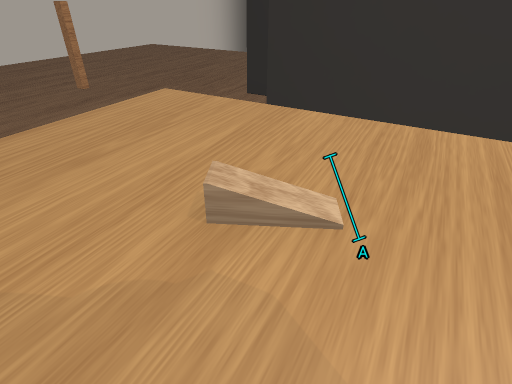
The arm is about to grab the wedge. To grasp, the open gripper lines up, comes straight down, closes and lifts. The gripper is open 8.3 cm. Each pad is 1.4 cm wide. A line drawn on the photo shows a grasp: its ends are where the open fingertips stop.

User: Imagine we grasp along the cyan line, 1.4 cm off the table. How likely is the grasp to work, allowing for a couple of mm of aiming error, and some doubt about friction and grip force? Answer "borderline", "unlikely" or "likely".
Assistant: unlikely
